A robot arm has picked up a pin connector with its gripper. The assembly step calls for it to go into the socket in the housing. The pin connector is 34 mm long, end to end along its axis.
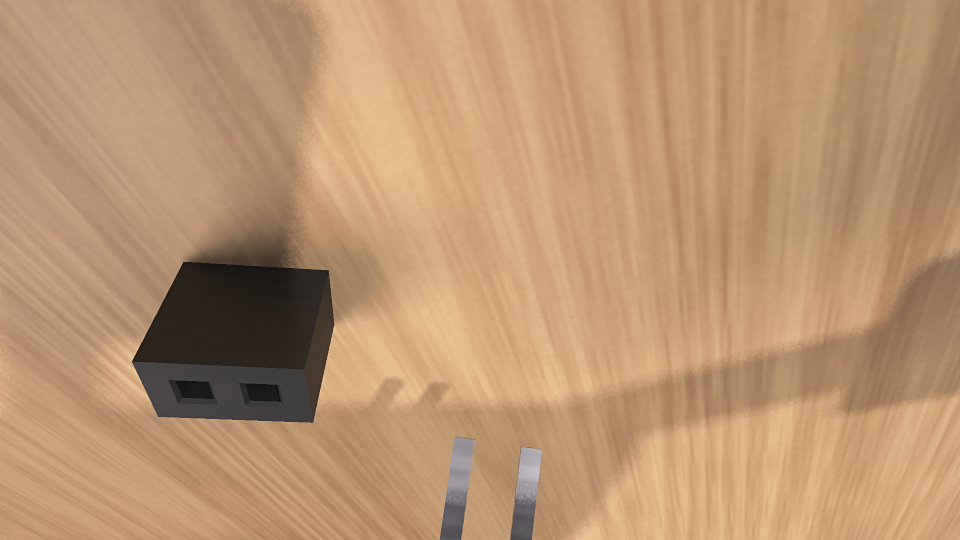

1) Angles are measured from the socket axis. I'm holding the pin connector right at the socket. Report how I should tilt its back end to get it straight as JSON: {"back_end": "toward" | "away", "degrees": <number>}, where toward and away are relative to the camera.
{"back_end": "toward", "degrees": 35}

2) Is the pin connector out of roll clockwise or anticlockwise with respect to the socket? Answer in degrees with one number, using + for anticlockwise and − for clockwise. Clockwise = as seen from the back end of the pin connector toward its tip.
+5

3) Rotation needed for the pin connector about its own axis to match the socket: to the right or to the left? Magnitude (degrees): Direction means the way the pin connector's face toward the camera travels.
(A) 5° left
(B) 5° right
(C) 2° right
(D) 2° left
B

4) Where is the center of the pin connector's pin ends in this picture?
(497, 443)

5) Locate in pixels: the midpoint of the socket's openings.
(228, 394)

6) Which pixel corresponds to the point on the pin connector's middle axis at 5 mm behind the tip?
(492, 486)

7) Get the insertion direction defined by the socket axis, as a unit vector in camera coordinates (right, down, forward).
[-0.02, -0.68, 0.73]

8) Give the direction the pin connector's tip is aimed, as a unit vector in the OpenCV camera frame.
[0.14, -0.96, 0.23]

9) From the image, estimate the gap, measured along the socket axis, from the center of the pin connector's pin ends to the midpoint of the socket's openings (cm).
0.46 cm

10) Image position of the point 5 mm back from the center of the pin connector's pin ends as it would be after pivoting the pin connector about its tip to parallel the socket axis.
(499, 482)

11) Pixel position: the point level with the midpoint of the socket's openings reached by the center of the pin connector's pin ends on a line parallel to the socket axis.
(496, 410)
